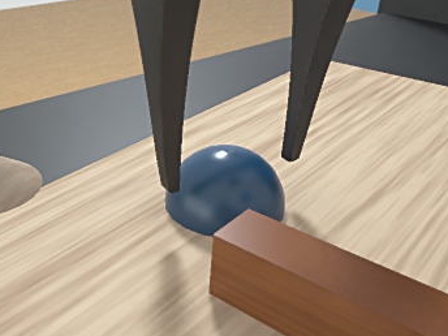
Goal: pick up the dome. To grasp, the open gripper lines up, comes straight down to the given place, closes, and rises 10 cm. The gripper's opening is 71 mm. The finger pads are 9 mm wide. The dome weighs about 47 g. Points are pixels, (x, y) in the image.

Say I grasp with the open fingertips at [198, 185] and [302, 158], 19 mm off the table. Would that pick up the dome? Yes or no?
No
